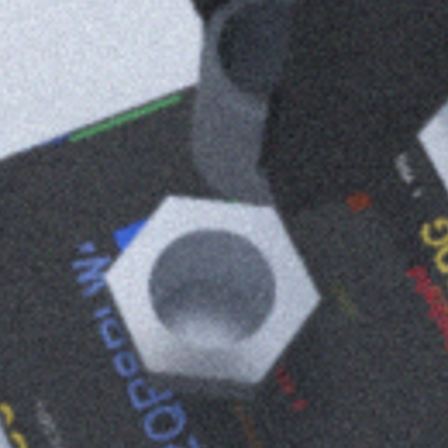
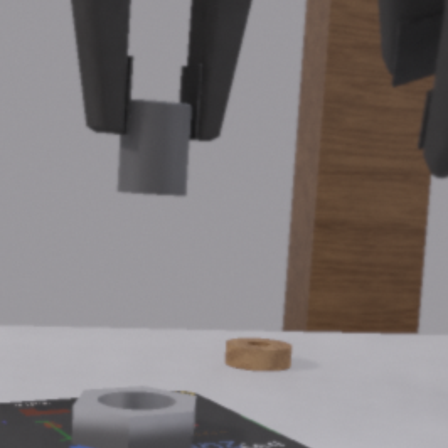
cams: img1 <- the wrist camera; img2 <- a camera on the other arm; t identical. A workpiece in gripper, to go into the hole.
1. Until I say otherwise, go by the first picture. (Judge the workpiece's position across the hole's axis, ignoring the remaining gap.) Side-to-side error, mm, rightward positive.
3.5 mm
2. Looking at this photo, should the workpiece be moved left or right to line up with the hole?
It should be moved left.
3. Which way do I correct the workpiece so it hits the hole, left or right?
left
